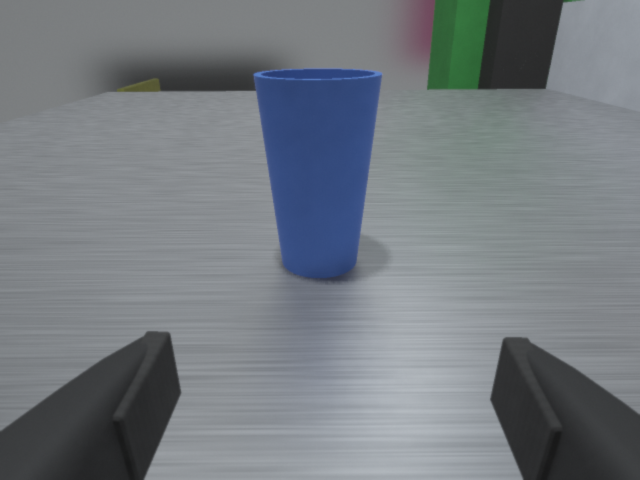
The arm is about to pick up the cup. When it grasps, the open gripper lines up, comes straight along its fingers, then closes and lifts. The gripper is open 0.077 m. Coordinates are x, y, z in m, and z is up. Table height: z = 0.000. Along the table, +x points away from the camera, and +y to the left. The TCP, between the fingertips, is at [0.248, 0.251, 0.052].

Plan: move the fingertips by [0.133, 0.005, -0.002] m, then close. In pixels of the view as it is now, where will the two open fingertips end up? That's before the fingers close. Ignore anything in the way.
[243, 192] and [392, 193]

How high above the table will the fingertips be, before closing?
0.049 m

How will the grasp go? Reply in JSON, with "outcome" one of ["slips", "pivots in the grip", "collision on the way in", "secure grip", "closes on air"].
{"outcome": "slips"}

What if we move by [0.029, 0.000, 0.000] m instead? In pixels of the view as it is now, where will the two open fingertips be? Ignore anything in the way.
[204, 298] and [460, 302]

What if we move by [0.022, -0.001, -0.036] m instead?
[215, 405] and [455, 410]
